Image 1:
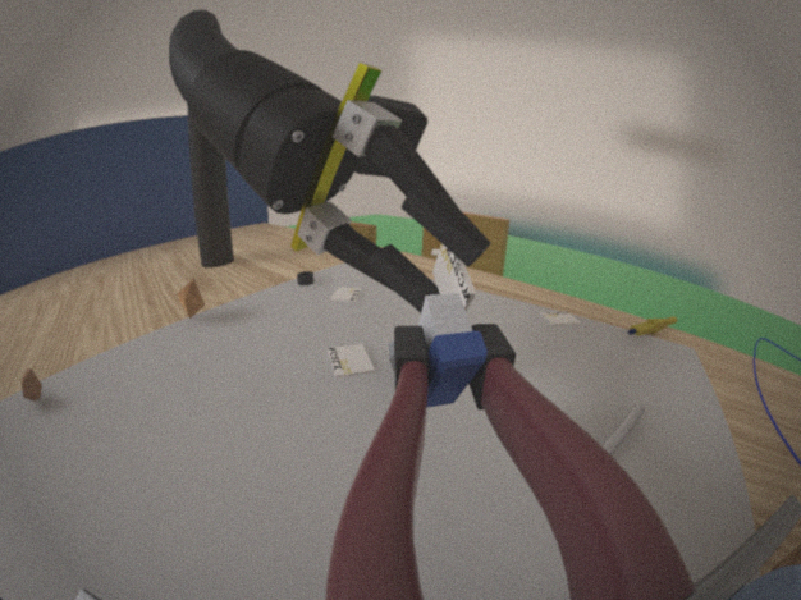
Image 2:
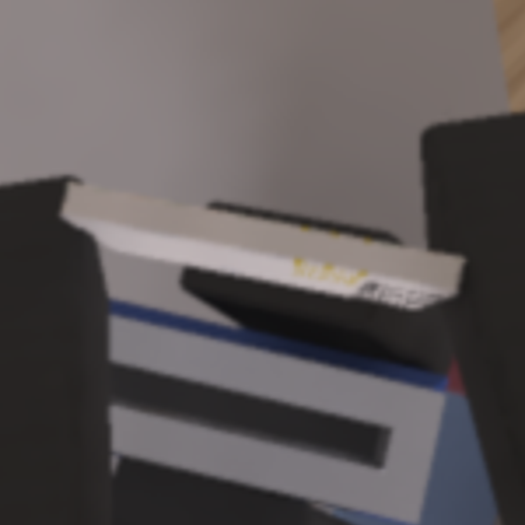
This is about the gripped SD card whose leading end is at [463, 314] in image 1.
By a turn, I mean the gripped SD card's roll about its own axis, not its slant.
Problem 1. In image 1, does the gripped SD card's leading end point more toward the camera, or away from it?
Toward

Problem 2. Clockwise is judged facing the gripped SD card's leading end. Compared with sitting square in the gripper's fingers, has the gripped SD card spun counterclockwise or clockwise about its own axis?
Counterclockwise
